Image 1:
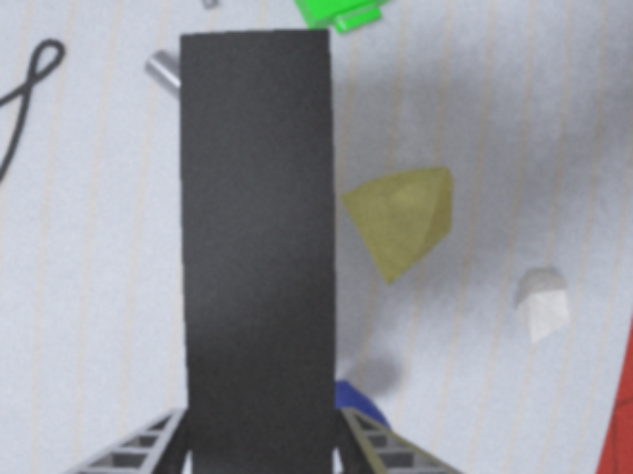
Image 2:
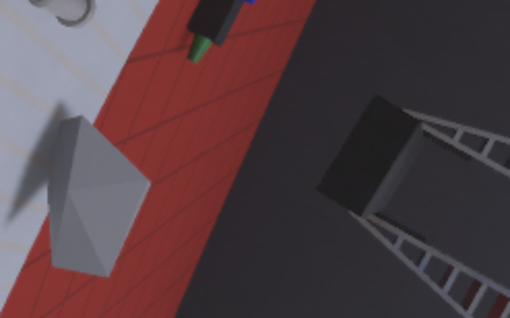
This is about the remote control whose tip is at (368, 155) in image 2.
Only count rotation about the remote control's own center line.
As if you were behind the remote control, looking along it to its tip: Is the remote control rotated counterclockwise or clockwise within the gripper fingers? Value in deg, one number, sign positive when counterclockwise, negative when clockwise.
3

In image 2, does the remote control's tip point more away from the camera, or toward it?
toward
